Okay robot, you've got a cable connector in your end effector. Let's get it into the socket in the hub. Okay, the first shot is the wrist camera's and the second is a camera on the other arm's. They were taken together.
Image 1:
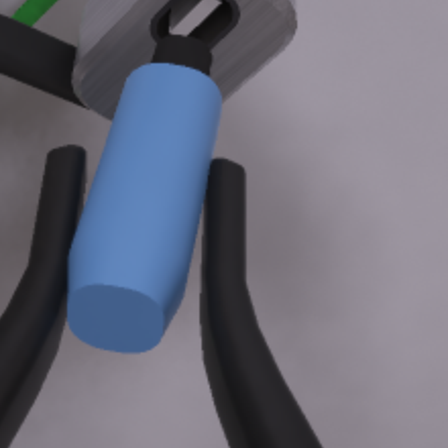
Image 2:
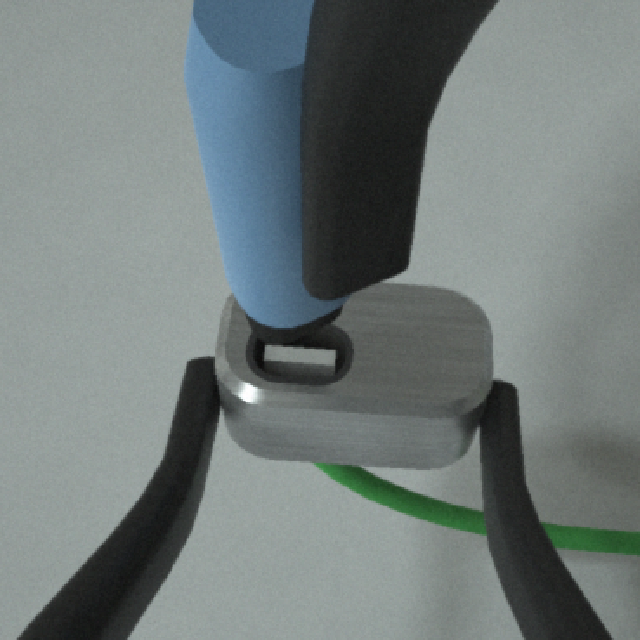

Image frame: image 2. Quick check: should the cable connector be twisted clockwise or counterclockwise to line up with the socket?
clockwise
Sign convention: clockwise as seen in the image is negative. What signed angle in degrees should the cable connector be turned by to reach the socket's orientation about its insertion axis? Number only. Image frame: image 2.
-32.9
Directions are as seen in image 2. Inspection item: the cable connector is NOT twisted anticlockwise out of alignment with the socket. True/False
False
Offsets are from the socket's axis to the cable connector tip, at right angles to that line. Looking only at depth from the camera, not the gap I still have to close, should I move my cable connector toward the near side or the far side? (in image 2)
Toward the far side.
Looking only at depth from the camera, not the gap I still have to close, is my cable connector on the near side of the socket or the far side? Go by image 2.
It's on the near side.
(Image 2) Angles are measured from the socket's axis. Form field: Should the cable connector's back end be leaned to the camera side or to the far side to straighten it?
The back end should be leaned 8.7° to the far side.
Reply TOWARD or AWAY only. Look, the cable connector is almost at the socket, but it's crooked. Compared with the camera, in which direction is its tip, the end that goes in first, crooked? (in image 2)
AWAY
